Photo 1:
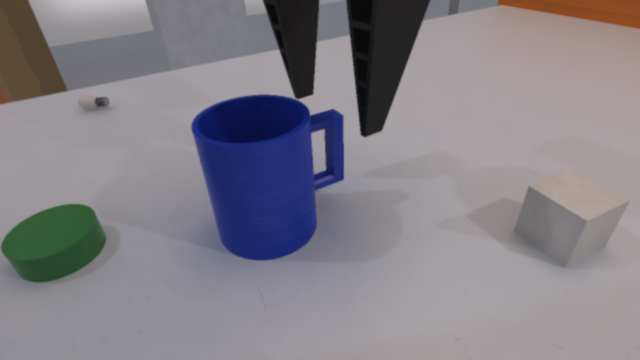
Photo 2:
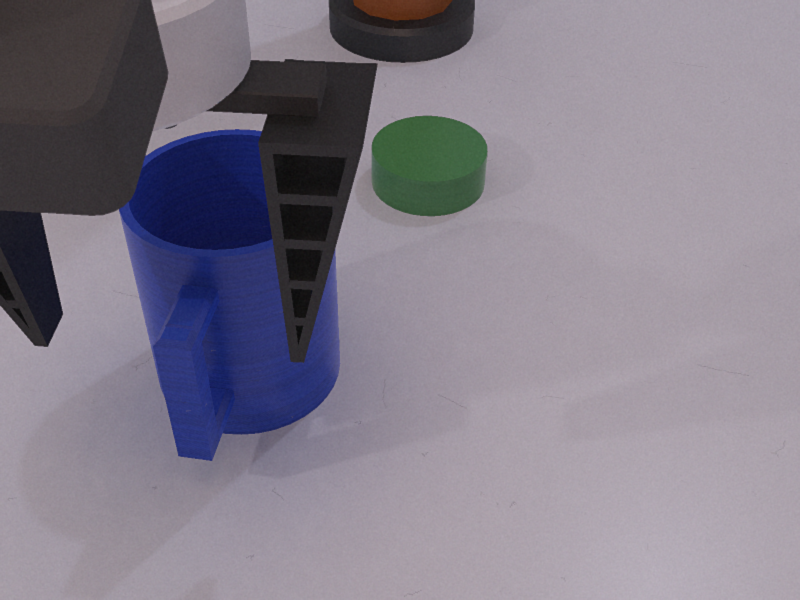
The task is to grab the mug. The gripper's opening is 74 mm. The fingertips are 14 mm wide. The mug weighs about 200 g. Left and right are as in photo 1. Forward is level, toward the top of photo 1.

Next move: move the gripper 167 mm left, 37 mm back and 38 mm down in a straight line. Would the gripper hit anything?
Yes.
